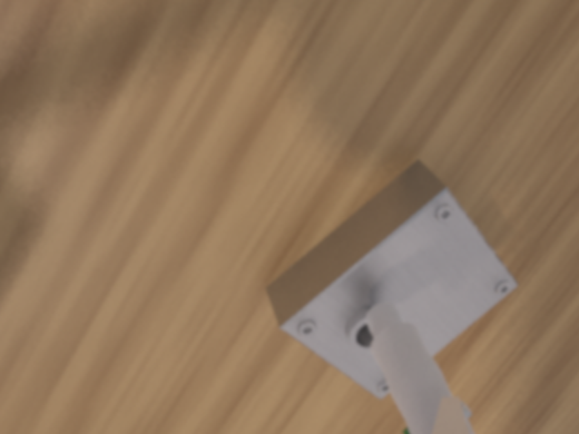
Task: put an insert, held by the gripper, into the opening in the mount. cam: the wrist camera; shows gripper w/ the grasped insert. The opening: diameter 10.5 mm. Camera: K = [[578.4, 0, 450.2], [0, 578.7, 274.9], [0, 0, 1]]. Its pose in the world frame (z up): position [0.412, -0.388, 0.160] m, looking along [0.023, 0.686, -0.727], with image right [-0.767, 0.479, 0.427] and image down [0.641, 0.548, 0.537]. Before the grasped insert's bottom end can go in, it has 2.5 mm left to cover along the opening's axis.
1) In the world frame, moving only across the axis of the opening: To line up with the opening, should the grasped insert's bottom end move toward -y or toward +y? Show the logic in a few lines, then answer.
Move to the right ≈ -5.7 mm, along [-0.97, 0.25, 0.00]
Move further from the camera ≈ 7.8 mm, along [0.25, 0.97, 0.00]
y: -5.7 × 0.25 + 7.8 × 0.97 = 6.1 mm
Answer: +y

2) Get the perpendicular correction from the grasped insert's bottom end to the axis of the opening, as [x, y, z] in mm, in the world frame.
[7.4, 6.1, 0.0]

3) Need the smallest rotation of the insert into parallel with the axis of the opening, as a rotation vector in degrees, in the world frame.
[5, -4, 0]

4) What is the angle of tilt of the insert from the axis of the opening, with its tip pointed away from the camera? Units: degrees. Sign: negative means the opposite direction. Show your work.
If it were straight, the insert would be seen about 43° from end-on
It's seen about 48° from end-on
Its back end leans 48 - 43 = 5° further from the camera, so its tip points nearer to the camera
Answer: -5

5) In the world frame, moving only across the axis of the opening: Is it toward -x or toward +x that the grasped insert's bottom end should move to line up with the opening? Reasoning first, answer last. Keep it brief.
Move to the right ≈ -5.7 mm, along [-0.97, 0.25, 0.00]
Move further from the camera ≈ 7.8 mm, along [0.25, 0.97, 0.00]
x: -5.7 × -0.97 + 7.8 × 0.25 = 7.5 mm
Answer: +x

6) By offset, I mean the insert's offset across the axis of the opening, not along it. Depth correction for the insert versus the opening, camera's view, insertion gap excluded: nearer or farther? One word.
farther

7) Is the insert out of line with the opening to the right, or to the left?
right

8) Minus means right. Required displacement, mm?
5.7 mm
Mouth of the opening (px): [371, 334]
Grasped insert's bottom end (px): [381, 314]
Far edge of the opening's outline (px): [377, 344]
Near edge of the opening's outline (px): [365, 323]
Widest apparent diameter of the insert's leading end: 32 px
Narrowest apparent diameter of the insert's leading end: 21 px
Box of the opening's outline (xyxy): [355, 320, 387, 347]
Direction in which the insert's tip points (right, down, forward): [-0.42, -0.62, 0.66]
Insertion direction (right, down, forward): [-0.43, -0.54, 0.73]
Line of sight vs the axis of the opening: 44°
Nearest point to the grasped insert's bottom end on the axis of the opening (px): [374, 339]
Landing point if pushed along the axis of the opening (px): [378, 309]
